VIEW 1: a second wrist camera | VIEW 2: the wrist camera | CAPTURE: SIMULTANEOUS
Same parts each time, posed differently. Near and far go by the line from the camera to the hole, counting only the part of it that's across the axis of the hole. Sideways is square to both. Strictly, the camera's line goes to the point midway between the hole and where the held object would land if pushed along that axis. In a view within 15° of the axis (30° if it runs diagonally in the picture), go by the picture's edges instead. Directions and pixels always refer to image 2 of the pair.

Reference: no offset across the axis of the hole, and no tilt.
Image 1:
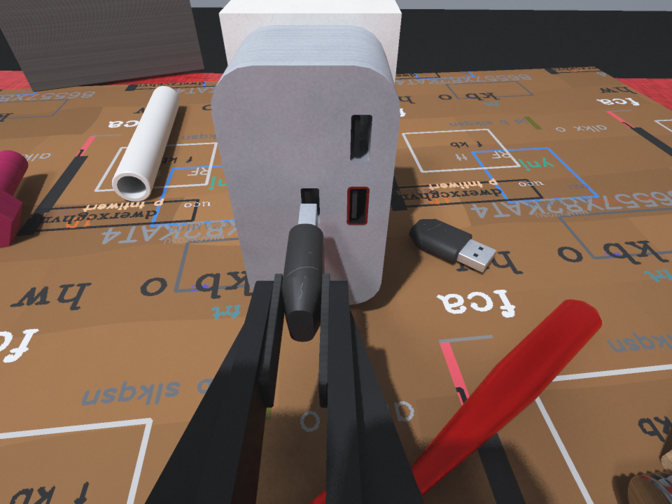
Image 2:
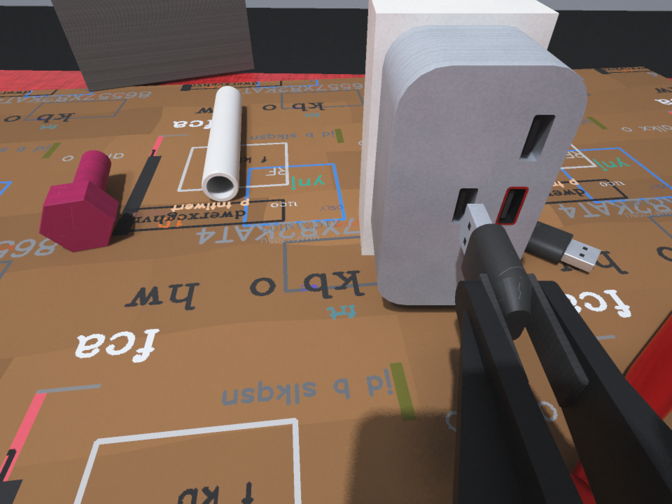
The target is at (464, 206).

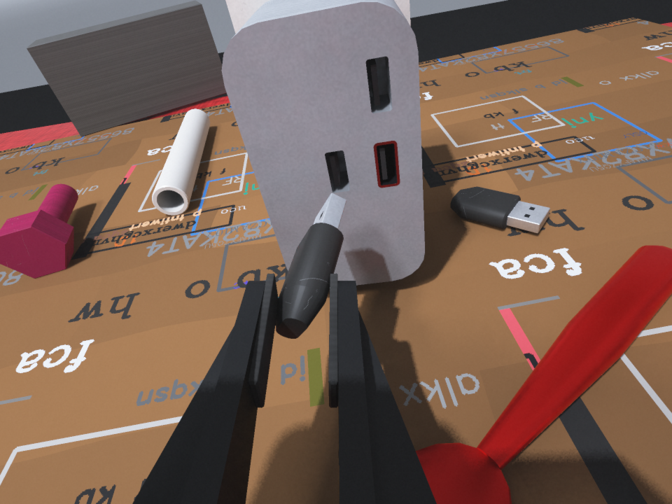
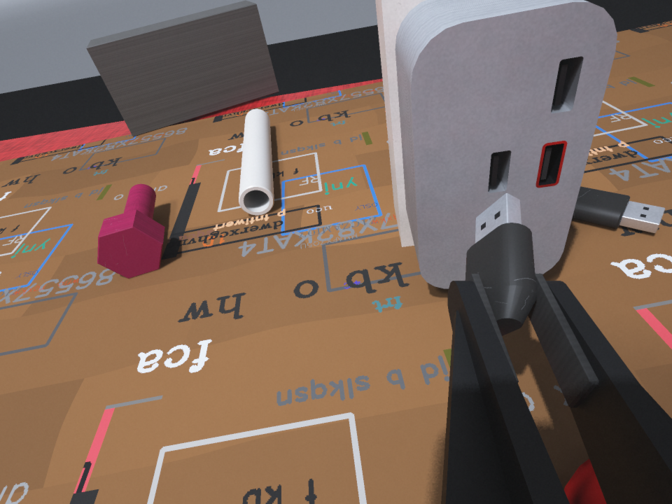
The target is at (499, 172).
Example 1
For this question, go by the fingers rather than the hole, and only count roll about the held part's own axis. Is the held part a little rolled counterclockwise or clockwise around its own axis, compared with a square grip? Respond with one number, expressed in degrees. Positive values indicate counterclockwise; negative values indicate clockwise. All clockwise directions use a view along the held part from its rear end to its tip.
-23
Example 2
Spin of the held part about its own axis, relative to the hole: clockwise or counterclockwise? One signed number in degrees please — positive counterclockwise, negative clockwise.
-35
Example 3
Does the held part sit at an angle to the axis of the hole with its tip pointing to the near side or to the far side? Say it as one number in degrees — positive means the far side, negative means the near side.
-2
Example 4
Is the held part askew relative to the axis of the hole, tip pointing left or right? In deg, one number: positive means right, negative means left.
18
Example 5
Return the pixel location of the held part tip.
(497, 208)
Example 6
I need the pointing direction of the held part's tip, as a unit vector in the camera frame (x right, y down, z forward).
[0.23, -0.78, 0.58]
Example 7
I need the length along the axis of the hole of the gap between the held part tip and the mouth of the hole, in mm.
9.3

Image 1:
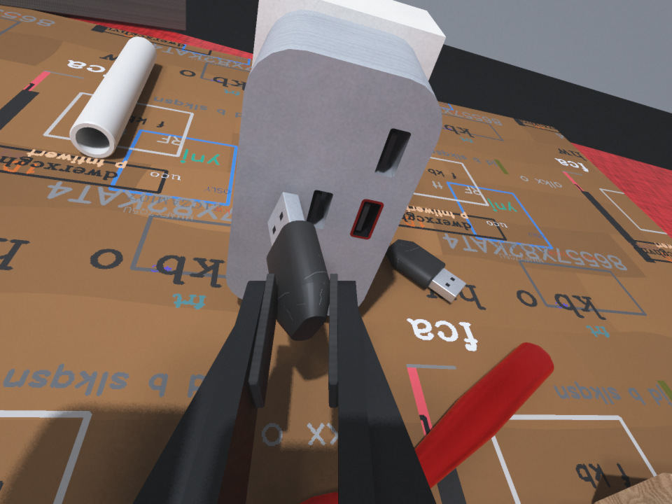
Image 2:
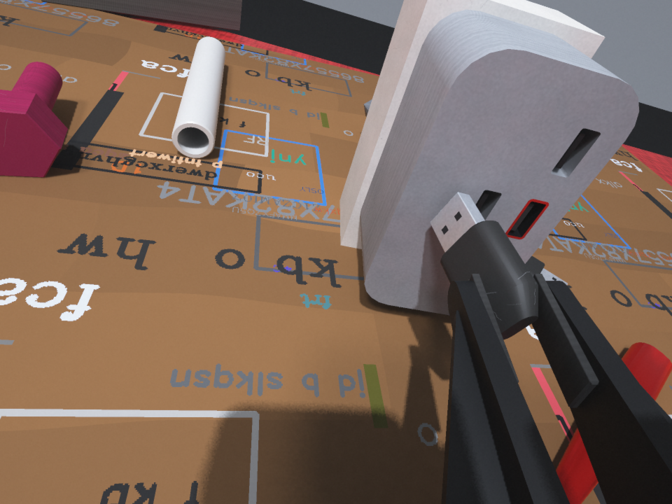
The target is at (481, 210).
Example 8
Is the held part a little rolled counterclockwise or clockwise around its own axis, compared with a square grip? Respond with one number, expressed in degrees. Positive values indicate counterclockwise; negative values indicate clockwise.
-27
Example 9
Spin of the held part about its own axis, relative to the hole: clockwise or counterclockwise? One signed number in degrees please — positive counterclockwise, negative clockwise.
-12
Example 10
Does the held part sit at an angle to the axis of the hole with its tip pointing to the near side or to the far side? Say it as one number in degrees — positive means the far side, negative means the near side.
-16
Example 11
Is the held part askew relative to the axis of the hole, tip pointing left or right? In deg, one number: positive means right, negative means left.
-7
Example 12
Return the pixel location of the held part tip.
(448, 208)
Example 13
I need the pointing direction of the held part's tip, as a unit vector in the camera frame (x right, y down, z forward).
[-0.23, -0.78, 0.58]
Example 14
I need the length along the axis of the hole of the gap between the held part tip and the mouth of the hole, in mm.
1.5

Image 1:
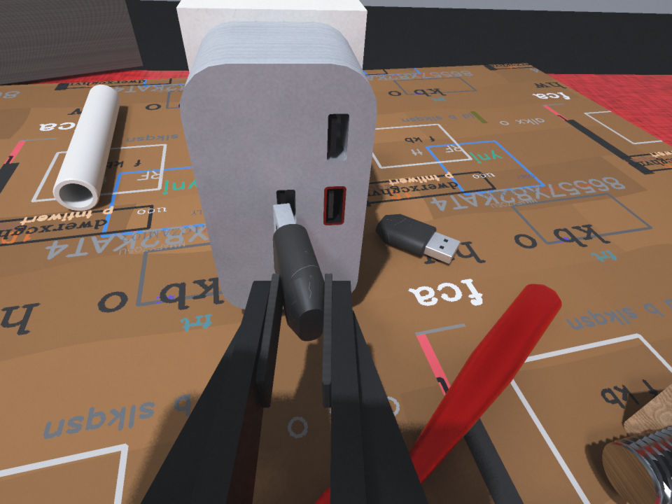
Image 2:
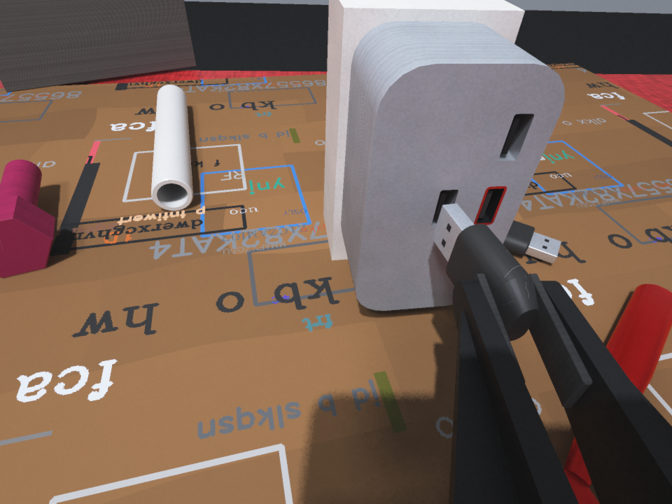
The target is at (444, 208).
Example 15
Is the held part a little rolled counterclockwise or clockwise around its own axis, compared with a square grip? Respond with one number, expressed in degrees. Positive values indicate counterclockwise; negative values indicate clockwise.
-4
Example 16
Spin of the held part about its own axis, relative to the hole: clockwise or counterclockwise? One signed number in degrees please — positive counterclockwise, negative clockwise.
-2
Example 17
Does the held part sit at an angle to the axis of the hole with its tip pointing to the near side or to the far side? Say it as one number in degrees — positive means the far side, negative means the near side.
-5
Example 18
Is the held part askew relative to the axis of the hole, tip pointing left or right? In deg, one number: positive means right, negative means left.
-6
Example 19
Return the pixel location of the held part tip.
(443, 221)
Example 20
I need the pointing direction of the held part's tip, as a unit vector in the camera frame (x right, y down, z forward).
[-0.27, -0.67, 0.69]
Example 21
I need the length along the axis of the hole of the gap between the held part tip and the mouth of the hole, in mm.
4.6

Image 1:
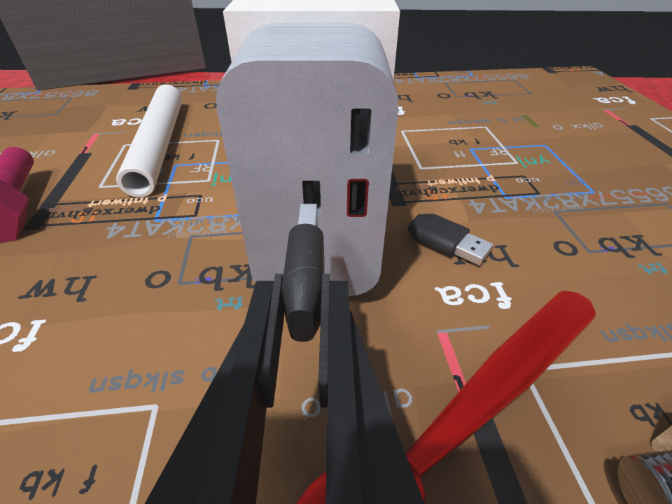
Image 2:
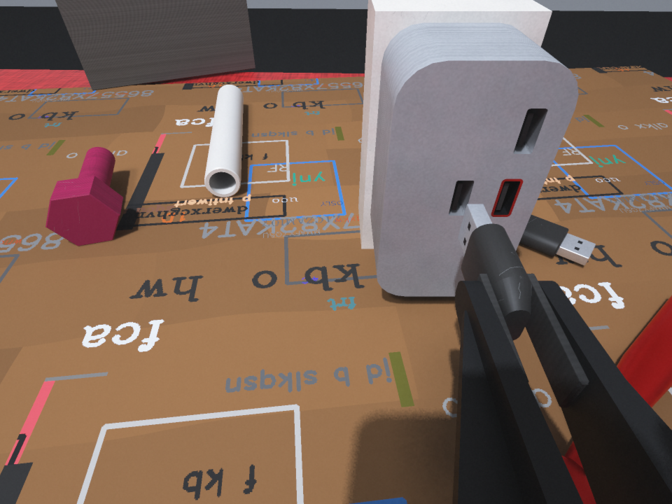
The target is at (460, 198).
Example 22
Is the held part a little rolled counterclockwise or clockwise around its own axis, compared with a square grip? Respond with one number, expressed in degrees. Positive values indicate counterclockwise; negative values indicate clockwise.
0
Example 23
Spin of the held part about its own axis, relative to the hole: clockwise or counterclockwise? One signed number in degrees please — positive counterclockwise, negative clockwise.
0
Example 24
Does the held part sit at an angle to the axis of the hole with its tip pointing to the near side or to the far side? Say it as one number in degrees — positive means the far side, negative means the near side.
0
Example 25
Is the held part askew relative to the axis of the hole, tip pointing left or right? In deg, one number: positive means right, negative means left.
0
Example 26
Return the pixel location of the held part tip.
(470, 221)
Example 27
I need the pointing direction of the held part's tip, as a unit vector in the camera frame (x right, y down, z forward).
[0.00, -0.68, 0.74]
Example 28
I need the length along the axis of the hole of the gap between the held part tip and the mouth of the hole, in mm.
11.2

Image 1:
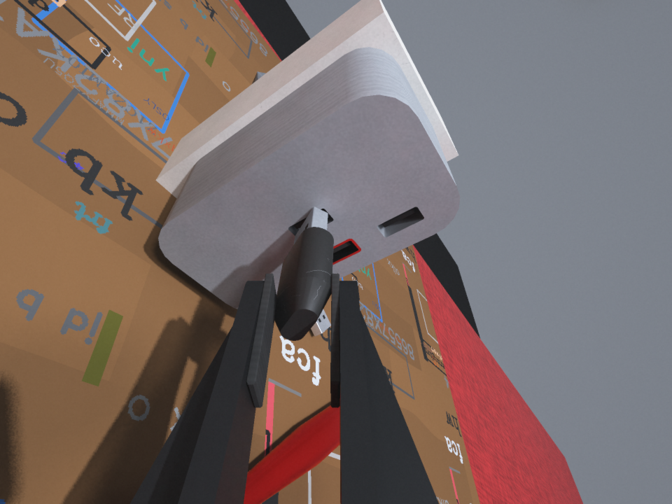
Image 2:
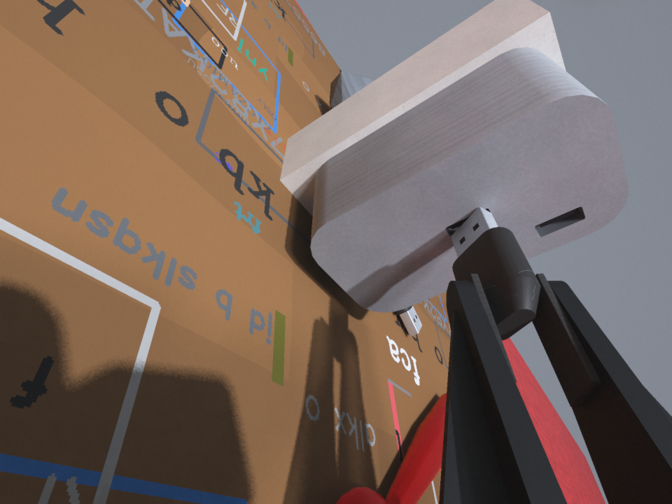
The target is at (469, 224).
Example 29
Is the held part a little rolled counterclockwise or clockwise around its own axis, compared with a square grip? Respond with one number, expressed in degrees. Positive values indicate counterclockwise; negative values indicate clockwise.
-30
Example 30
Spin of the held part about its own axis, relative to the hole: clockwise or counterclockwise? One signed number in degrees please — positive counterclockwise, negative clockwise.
26
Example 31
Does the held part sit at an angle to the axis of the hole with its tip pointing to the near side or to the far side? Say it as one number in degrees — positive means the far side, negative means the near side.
3
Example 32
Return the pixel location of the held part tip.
(470, 224)
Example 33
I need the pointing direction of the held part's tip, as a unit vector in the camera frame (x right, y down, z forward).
[0.02, -0.64, 0.77]
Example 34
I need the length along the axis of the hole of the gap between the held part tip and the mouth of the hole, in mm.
0.4
